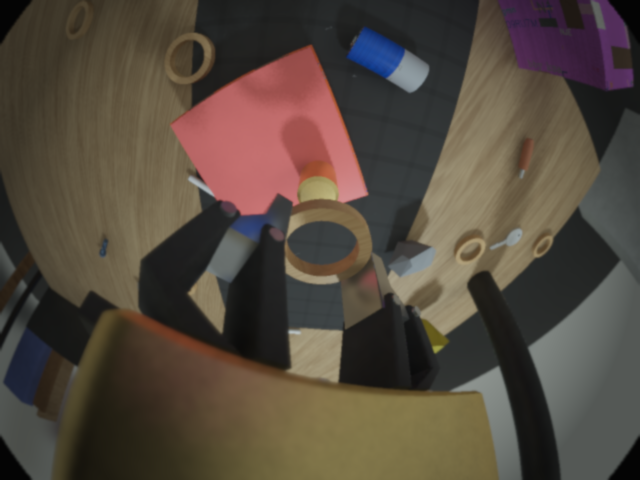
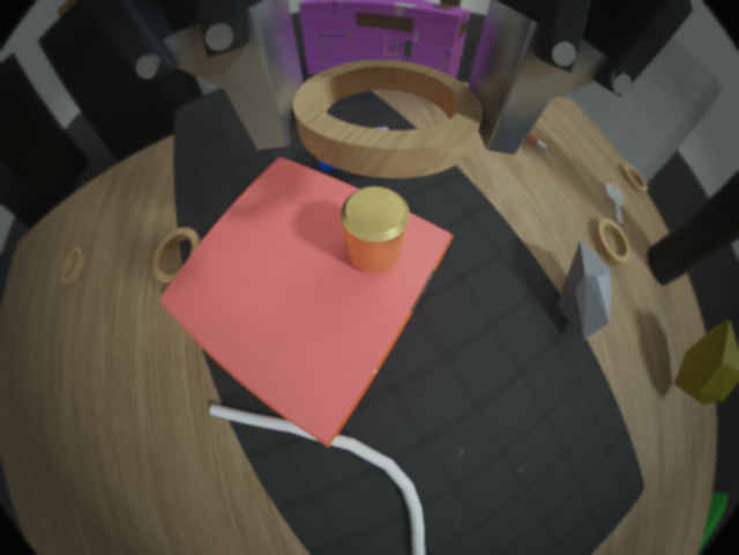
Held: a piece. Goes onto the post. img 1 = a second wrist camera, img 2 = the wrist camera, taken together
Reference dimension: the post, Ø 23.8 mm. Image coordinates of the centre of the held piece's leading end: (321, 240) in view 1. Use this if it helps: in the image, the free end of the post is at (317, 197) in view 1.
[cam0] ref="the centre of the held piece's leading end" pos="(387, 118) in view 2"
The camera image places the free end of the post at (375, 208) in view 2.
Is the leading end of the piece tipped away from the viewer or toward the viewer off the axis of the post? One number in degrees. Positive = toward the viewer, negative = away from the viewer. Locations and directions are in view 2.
0

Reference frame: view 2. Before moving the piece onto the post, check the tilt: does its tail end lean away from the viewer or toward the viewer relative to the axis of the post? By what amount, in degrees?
0°
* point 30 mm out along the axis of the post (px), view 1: (317, 229)
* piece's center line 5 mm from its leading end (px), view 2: (388, 101)
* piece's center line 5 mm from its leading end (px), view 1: (321, 247)
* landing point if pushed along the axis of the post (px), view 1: (321, 198)

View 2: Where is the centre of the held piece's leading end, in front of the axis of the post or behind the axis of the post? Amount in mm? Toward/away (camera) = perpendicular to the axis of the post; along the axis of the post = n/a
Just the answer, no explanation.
behind, 0.4 mm
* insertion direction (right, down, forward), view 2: [0.00, 0.39, 0.92]
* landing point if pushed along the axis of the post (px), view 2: (381, 208)
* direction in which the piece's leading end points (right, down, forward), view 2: [0.00, 0.39, 0.92]
